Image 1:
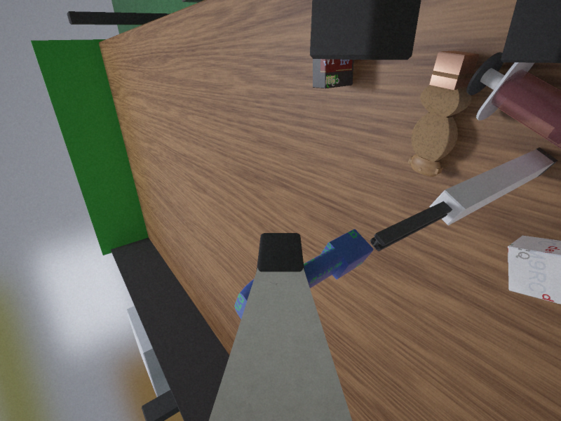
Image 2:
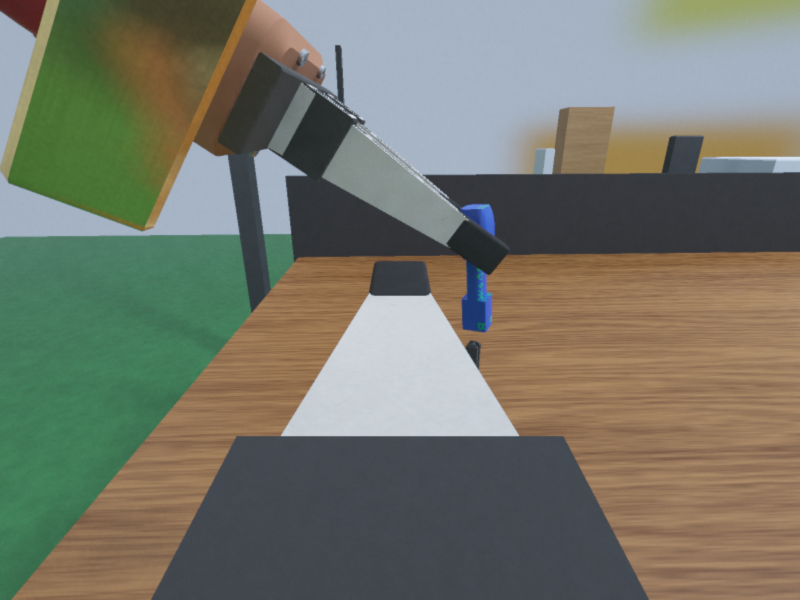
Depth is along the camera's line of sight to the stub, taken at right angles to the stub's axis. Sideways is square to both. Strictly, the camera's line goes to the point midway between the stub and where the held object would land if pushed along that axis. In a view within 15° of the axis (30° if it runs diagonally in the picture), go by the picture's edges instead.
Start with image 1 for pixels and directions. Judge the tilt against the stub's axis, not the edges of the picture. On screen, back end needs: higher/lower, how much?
Higher, 3°
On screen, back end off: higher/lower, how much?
Lower, 3°
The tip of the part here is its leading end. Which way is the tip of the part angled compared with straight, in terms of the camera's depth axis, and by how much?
Away from the camera, 3°
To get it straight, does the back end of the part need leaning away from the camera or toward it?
Away from the camera
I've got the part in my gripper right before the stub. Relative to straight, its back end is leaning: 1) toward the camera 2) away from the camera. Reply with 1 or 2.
1
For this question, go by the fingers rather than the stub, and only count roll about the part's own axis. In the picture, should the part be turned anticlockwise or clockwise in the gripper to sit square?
anticlockwise
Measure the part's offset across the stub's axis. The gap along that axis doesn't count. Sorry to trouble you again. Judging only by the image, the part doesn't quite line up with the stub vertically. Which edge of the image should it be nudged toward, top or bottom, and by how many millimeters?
Bottom, 1.8 mm
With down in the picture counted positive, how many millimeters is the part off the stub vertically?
-1.8 mm
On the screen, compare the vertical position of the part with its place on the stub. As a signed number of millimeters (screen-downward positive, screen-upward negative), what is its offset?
-1.8 mm
